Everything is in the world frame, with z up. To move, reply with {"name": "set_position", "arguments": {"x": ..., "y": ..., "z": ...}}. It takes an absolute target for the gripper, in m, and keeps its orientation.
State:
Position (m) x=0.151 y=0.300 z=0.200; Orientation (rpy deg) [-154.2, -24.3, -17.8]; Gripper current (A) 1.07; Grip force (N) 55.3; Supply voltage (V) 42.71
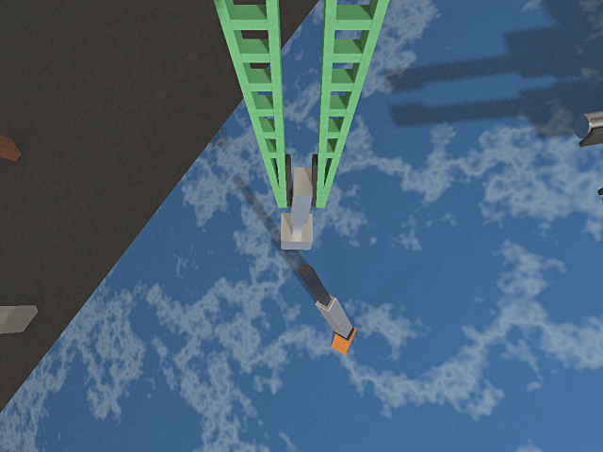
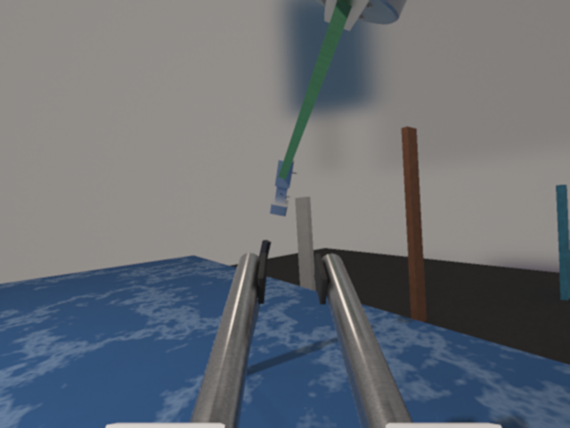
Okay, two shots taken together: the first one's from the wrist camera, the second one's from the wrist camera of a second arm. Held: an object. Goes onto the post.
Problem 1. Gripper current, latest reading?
1.07 A
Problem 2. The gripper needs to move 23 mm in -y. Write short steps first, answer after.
Now at x=0.151 y=0.300 z=0.200
Move by x=0.000 y=-0.023 z=0.000
x: 0.151 + 0.000 = 0.151
y: 0.300 - 0.023 = 0.277
z: 0.200 + 0.000 = 0.200
Answer: {"name": "set_position", "arguments": {"x": 0.151, "y": 0.277, "z": 0.200}}
